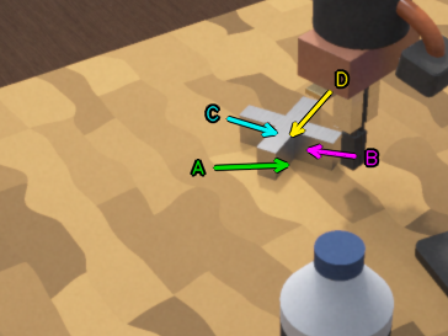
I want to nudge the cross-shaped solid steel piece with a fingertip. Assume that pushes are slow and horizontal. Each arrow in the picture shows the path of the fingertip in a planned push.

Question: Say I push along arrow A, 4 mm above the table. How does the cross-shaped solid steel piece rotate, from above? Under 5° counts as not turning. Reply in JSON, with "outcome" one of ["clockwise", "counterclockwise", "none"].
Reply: {"outcome": "counterclockwise"}
